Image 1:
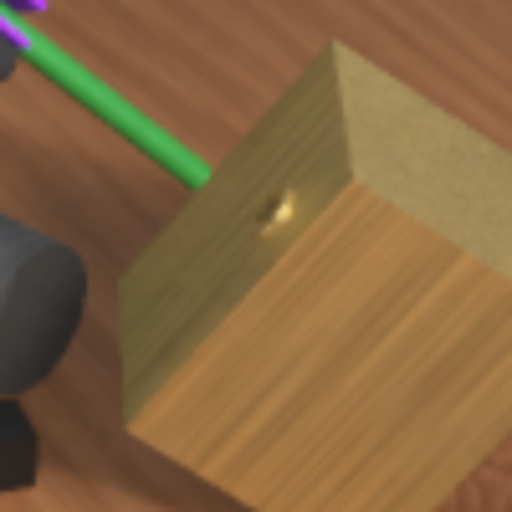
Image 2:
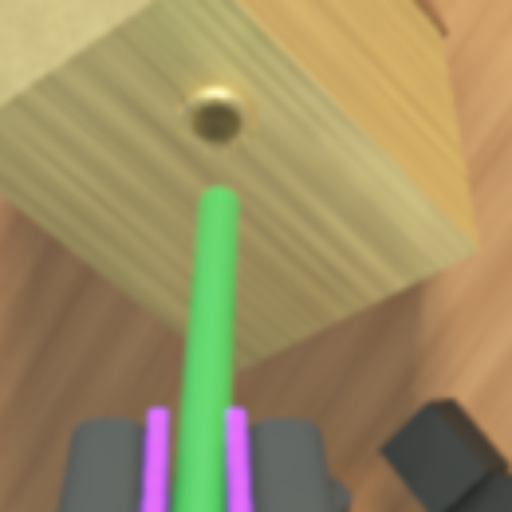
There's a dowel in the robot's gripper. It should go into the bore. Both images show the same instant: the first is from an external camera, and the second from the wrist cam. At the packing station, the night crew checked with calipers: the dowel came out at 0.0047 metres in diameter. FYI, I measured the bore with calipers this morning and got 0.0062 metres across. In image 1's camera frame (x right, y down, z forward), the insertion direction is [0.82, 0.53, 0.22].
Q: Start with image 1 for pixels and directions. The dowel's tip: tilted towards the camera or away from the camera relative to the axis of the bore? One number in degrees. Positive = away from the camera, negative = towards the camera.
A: 8

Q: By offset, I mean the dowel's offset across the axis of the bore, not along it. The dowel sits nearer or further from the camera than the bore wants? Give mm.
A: Further, 2.0 mm.

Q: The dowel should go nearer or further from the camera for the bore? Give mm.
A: Nearer, 2.0 mm.

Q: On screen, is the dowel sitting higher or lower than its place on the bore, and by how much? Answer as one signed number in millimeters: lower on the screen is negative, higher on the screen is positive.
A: -1.6 mm

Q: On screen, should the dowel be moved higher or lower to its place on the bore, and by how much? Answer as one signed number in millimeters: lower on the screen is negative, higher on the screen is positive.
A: +1.6 mm

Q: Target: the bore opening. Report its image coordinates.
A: x=268, y=209

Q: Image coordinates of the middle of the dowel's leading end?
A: x=200, y=177

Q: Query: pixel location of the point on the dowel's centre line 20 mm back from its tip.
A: x=107, y=105

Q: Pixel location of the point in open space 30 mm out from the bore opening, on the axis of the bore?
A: x=110, y=108

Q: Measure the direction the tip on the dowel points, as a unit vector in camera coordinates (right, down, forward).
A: [0.74, 0.58, 0.35]

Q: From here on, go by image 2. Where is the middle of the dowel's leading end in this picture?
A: x=219, y=204

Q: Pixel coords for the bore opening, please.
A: x=216, y=123

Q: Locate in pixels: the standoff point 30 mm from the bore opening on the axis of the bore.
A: x=210, y=314

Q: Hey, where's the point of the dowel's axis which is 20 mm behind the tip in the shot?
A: x=211, y=315

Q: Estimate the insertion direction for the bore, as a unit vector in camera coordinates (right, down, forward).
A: [0.03, -0.67, 0.75]

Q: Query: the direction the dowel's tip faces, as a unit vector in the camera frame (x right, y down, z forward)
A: [0.05, -0.53, 0.85]

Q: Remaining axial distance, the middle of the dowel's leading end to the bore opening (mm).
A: 11.2 mm

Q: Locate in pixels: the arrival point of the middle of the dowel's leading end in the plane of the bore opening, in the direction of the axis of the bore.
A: x=220, y=139

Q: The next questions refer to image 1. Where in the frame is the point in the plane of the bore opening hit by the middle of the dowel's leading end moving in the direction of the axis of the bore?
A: x=258, y=215
